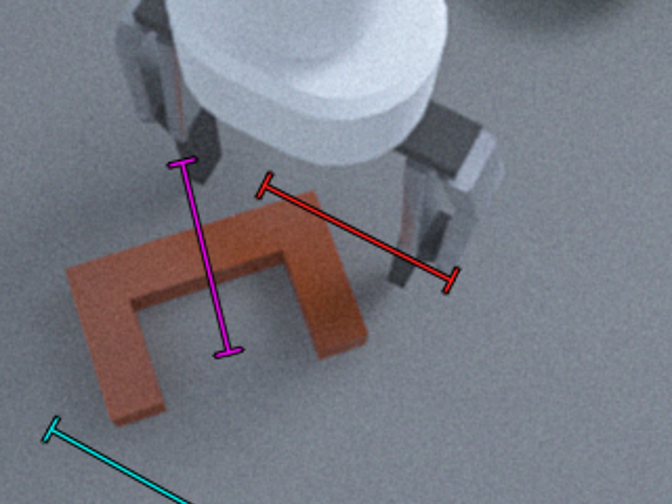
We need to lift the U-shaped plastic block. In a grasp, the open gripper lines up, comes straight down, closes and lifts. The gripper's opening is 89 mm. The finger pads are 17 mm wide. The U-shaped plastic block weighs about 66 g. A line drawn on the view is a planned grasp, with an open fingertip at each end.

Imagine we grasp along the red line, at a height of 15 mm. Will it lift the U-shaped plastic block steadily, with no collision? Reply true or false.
false
